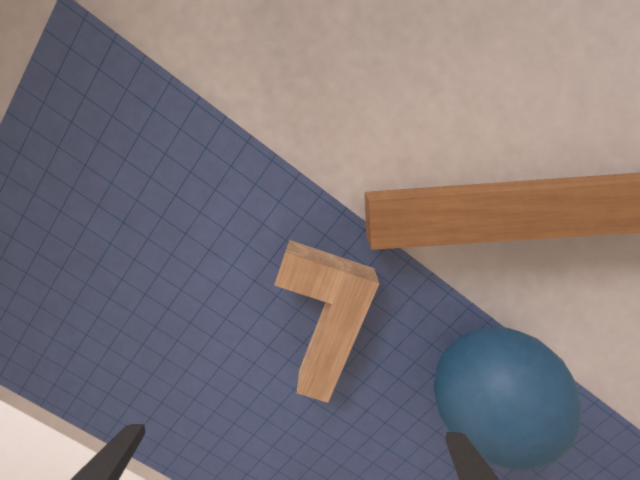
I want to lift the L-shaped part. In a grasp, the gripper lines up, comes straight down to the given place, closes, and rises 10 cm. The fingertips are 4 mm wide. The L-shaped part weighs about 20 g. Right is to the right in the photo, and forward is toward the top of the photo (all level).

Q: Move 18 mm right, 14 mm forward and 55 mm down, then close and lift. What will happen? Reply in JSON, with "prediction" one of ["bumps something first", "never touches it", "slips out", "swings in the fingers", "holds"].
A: {"prediction": "never touches it"}
